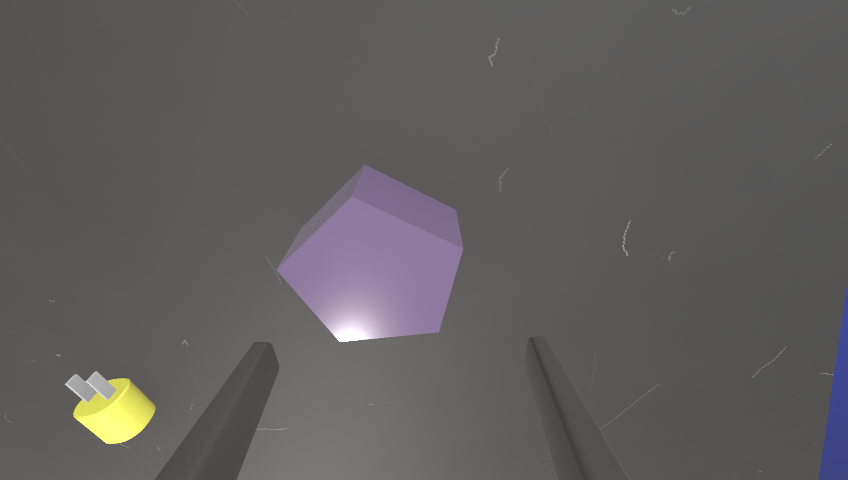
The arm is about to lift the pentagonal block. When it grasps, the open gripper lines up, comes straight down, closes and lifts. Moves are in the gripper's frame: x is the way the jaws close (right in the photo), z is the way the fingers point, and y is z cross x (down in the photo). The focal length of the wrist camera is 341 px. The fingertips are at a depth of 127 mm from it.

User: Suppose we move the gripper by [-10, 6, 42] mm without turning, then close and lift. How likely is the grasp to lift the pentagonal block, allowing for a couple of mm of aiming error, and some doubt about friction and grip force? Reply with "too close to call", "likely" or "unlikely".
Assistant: likely

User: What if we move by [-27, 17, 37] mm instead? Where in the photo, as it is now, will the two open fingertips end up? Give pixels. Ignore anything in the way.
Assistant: [256, 318] and [446, 314]

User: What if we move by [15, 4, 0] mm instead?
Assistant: [319, 361] and [565, 356]

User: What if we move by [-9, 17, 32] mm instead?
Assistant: [290, 324] and [484, 320]

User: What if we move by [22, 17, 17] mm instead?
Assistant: [349, 348] and [560, 344]
